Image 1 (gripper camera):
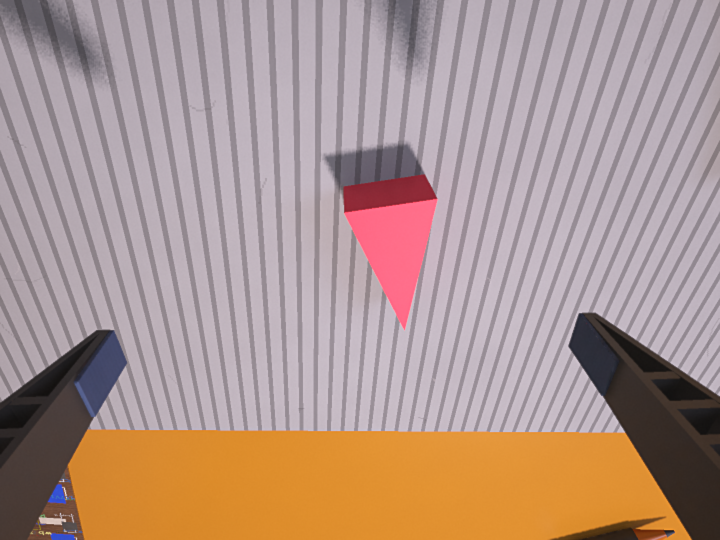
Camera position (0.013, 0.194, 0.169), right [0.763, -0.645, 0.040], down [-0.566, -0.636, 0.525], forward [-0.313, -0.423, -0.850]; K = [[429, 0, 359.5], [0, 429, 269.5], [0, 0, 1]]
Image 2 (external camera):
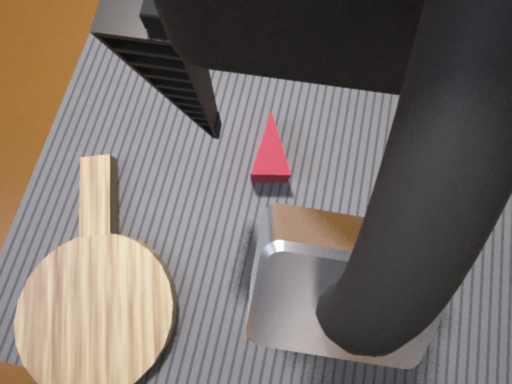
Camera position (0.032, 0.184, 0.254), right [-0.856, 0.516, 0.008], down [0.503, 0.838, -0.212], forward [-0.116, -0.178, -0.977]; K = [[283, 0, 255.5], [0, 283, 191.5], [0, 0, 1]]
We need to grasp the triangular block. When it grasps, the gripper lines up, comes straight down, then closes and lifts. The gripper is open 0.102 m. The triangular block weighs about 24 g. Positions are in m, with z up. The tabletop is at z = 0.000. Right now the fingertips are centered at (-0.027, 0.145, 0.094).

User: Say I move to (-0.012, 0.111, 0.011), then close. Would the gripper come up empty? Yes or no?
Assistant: No

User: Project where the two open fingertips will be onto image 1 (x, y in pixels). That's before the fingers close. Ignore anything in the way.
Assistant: (304, 236) and (549, 229)
